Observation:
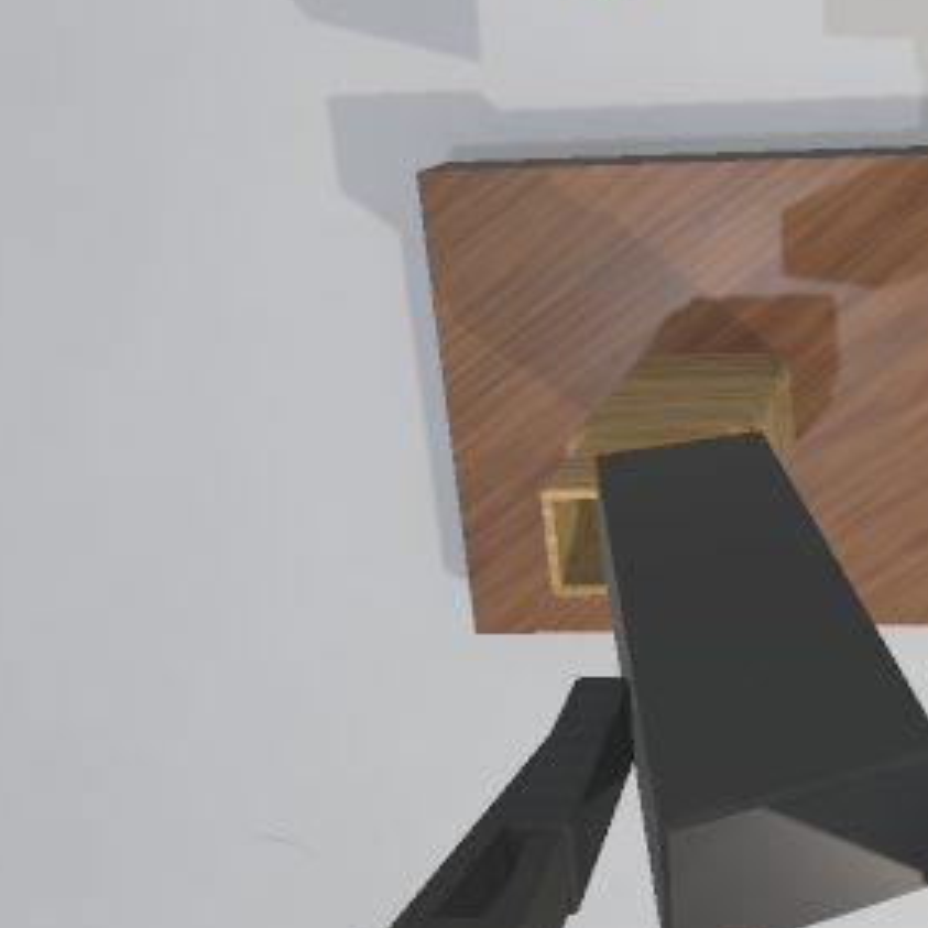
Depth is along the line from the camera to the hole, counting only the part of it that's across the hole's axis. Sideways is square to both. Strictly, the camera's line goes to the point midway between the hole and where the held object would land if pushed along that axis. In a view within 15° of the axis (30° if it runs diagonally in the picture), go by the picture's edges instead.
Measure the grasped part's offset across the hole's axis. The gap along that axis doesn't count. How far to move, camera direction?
18.6 mm away from the camera.
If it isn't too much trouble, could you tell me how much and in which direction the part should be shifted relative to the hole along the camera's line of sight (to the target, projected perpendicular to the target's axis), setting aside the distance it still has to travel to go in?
18.6 mm away from the camera
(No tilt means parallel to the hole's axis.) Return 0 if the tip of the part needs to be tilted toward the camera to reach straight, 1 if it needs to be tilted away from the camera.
0
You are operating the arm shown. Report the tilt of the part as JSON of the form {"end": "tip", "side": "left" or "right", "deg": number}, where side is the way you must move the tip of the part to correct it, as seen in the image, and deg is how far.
{"end": "tip", "side": "right", "deg": 19.1}
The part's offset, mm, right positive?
1.8 mm
